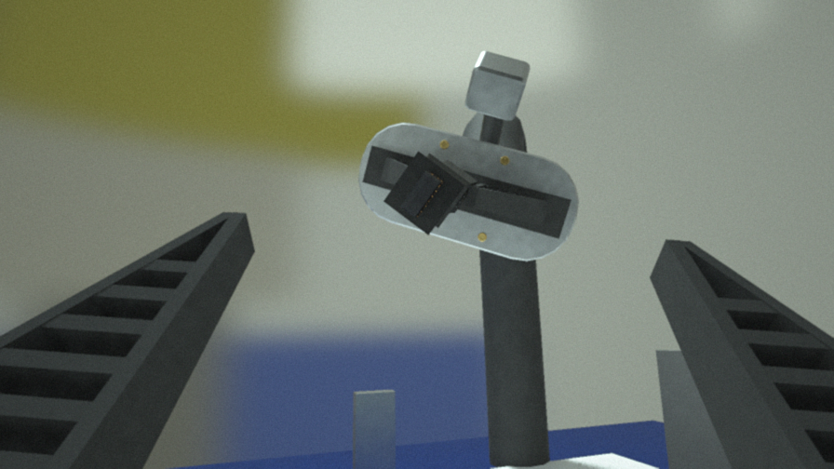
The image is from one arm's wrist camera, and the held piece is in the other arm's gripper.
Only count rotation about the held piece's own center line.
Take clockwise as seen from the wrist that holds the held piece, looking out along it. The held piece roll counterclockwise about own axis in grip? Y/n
Yes
